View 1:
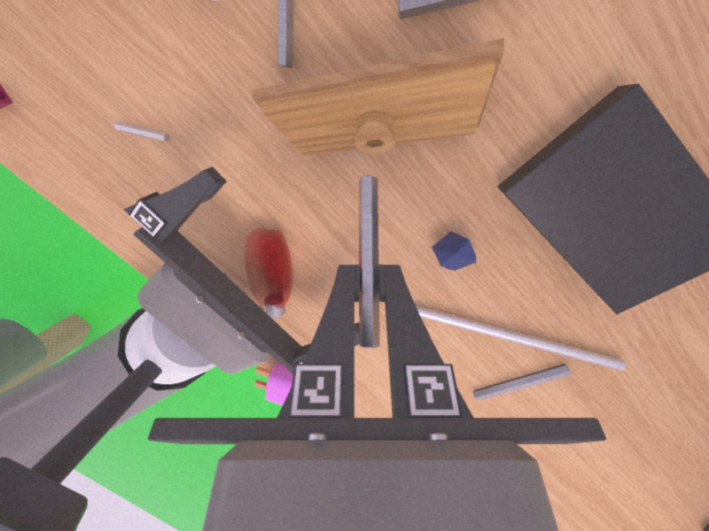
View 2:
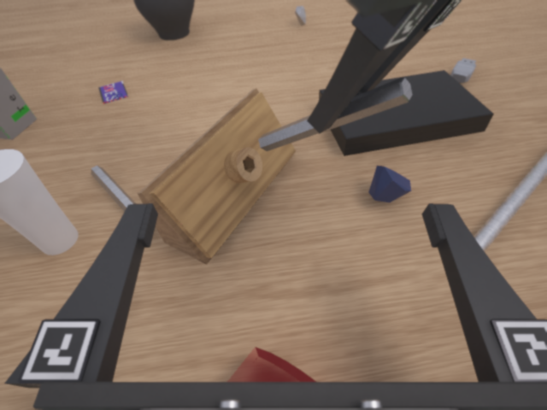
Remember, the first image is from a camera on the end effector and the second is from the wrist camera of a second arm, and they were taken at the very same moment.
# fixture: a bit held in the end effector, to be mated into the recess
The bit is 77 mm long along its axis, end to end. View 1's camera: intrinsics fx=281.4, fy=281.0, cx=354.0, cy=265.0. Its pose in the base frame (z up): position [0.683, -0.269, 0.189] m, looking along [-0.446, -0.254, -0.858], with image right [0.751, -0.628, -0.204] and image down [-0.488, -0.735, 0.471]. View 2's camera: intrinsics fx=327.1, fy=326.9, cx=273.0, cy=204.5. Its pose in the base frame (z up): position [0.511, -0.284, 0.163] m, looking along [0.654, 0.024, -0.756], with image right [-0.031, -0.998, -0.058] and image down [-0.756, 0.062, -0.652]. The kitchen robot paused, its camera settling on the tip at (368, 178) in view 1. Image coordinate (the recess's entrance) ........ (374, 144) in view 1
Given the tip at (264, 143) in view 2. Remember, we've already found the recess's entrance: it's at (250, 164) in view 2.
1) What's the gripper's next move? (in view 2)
Tilt the bit's back end 4° down in the image, pivoting on its tip. Move the bit 9 mm down in the image and 6 mm away from the camera. Then slide it straight in.
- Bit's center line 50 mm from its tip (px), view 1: (368, 284)
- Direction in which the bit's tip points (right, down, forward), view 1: [0.00, -0.99, 0.14]
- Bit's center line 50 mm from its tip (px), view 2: (342, 113)
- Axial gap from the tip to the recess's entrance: 22 mm
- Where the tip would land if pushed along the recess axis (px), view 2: (237, 150)
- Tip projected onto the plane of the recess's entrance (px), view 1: (367, 133)
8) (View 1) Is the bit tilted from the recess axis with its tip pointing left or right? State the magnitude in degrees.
0°
